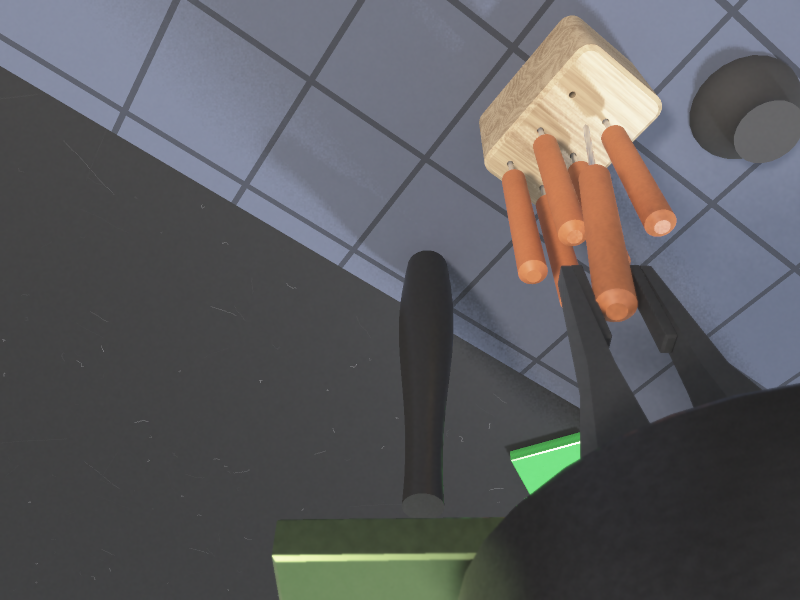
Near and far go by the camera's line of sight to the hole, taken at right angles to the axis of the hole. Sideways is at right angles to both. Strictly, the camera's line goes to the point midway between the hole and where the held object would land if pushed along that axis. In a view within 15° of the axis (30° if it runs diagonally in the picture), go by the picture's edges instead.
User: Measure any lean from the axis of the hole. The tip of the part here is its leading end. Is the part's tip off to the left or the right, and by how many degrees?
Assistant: The right, 5.5°

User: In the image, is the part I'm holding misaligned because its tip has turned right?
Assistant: Yes

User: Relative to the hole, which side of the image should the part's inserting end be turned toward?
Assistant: Left

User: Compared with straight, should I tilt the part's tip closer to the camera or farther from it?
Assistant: Closer to the camera.

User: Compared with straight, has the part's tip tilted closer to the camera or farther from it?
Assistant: Farther from the camera.

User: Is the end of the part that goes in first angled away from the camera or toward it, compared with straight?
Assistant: away
